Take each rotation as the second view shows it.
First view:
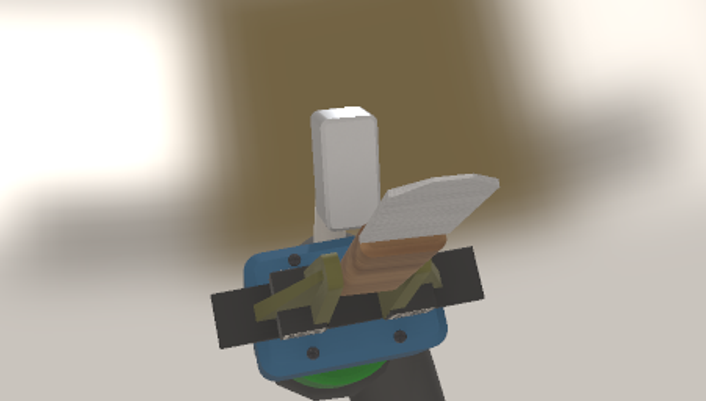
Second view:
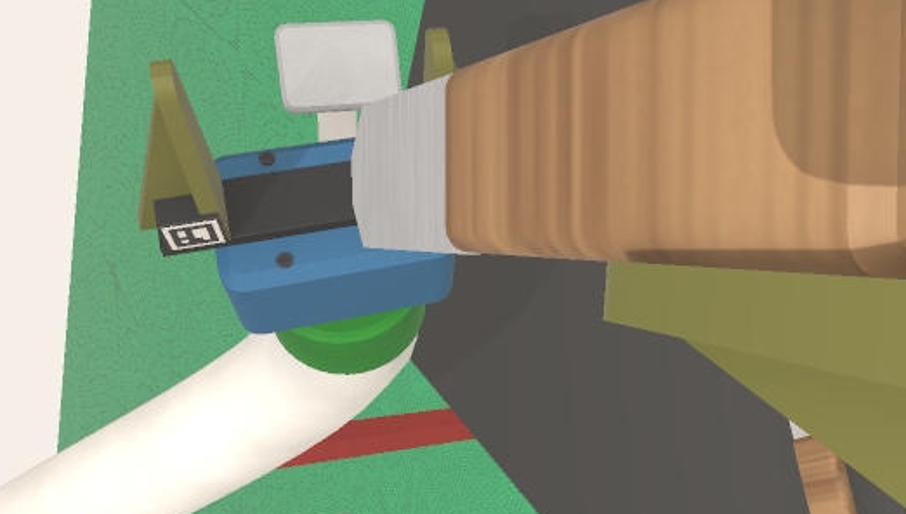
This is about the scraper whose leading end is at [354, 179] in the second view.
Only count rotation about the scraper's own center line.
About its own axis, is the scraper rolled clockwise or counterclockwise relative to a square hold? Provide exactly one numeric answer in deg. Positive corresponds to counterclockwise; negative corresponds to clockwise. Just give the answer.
+4.2
